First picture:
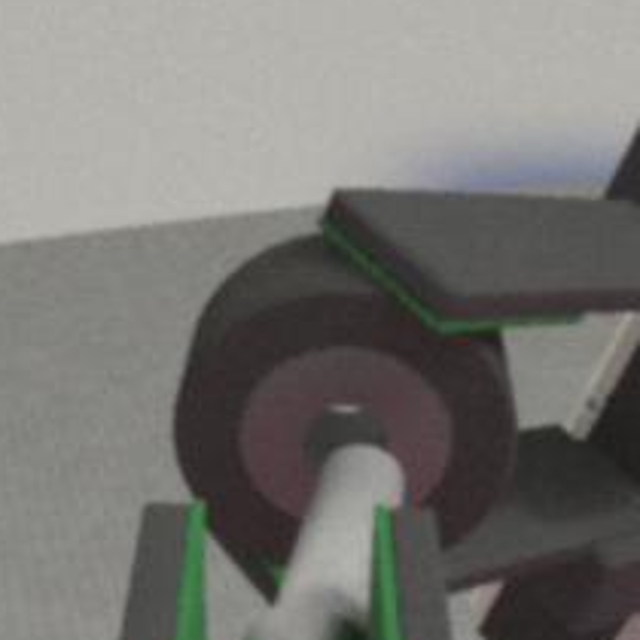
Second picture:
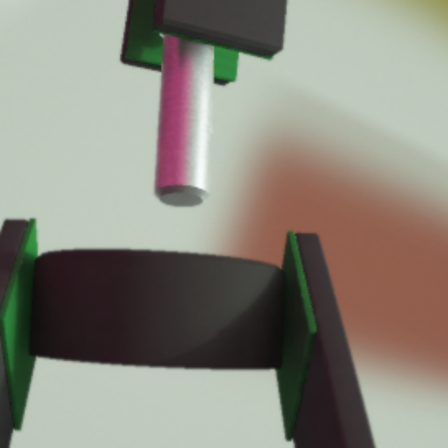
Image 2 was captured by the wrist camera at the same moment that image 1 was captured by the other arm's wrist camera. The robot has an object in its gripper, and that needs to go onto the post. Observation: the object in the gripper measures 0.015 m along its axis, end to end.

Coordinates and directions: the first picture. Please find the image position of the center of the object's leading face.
(344, 443)

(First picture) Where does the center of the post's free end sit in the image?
(364, 476)

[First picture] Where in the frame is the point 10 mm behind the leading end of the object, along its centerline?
(346, 397)

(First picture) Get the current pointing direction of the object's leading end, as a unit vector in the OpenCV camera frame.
[0.00, 0.57, -0.82]

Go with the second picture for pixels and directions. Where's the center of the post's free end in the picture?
(181, 200)

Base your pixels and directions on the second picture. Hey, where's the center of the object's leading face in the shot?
(160, 263)

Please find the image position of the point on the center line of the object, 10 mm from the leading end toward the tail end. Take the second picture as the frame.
(156, 330)

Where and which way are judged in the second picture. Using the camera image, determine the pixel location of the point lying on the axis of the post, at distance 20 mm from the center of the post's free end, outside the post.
(176, 332)

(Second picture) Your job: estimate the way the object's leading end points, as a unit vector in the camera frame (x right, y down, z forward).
[0.05, -0.99, 0.12]

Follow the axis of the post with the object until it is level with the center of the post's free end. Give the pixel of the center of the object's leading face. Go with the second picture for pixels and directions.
(163, 205)

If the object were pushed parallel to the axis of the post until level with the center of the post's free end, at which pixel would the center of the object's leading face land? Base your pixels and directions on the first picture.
(330, 486)

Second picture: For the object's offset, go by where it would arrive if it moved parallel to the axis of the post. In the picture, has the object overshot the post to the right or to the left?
It has overshot to the left.

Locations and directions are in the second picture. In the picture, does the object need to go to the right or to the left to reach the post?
It needs to go to the right.

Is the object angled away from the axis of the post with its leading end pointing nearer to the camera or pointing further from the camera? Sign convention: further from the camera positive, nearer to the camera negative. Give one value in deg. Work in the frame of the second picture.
-8.5

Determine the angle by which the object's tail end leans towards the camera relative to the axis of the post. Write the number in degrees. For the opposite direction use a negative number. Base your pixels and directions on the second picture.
-8.5

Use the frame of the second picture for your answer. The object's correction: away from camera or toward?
Toward the camera.

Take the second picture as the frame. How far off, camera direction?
2.7 mm too far from the camera.

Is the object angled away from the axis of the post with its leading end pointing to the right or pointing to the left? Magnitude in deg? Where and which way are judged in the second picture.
right, 0.7 degrees

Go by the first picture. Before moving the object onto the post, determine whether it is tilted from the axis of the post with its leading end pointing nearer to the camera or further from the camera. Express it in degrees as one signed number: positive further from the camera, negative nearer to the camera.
+0.3
